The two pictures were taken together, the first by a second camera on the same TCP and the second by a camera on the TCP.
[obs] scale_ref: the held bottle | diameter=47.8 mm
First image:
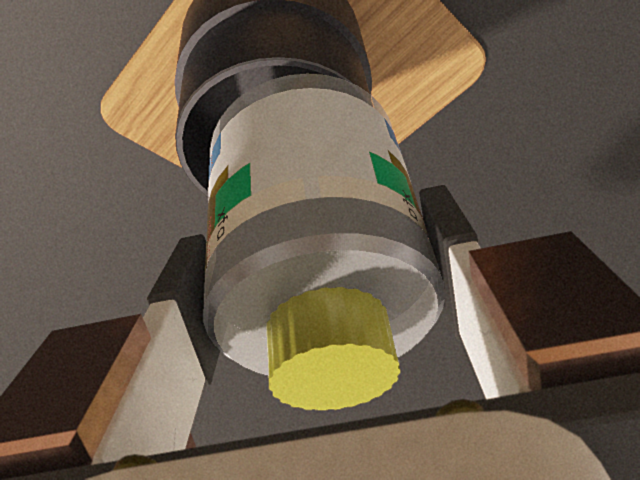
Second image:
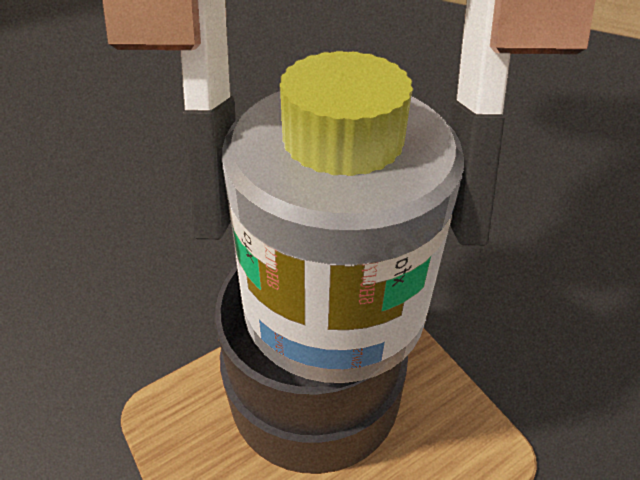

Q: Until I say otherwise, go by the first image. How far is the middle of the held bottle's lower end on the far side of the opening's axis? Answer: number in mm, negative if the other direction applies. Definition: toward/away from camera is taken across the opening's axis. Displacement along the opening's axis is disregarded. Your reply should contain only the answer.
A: 1
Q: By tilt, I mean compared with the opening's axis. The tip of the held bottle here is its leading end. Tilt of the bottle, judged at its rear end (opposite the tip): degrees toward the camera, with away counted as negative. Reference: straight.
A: 2°
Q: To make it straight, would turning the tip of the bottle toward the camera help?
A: Yes
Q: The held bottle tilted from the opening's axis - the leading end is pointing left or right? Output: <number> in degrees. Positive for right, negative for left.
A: -1
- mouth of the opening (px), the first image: (278, 149)
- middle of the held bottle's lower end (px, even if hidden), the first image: (303, 151)
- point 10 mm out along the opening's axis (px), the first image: (280, 175)
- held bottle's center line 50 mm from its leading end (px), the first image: (324, 306)
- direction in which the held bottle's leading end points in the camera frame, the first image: [-0.11, -0.73, 0.67]
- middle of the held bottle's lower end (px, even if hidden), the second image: (334, 306)
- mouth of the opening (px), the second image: (311, 303)
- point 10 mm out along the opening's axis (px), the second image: (311, 280)
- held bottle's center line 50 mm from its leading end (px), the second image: (342, 155)
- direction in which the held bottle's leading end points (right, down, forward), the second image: [-0.01, 0.70, 0.72]
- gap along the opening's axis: 1 mm
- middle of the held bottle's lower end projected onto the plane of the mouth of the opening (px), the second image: (334, 309)
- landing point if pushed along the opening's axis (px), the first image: (303, 149)
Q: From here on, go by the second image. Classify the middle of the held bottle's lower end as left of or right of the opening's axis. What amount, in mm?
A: right, 6 mm
